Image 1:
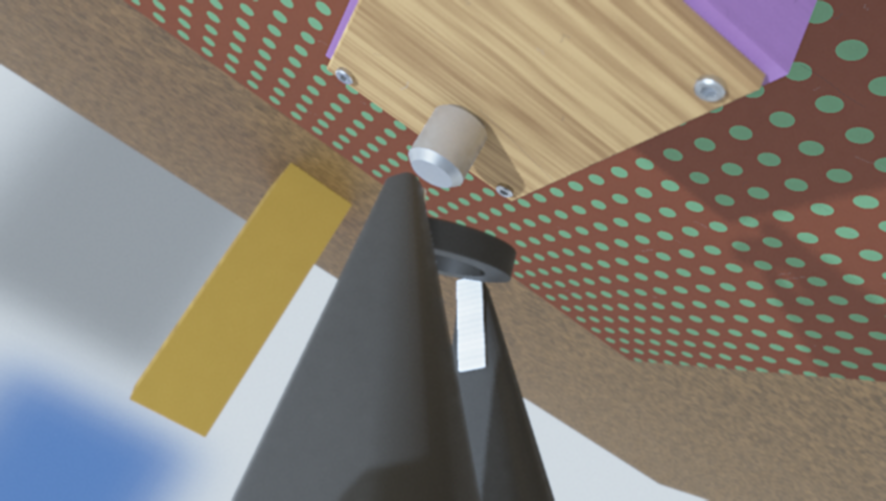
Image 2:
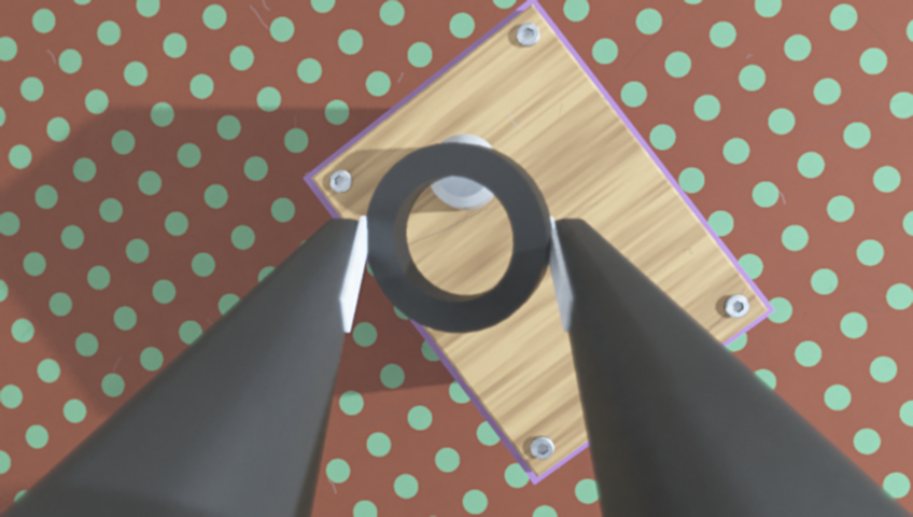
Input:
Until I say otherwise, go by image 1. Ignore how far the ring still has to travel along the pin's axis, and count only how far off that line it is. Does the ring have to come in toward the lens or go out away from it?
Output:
out

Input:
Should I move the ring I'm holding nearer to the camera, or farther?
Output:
I should move it farther.

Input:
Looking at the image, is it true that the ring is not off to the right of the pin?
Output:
No

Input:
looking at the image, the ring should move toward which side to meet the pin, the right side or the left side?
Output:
the left side

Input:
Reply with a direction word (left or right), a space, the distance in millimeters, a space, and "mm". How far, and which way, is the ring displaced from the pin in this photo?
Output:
right 10.1 mm

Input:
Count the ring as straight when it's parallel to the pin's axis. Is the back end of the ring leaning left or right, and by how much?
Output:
Right, 15.3°

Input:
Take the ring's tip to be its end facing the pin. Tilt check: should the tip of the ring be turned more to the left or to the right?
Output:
right

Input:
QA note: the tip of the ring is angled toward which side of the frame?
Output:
Left

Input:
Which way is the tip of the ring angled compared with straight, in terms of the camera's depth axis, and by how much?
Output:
Toward the camera, 6.6°

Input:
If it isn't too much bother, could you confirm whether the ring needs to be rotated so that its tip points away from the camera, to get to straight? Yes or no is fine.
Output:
Yes
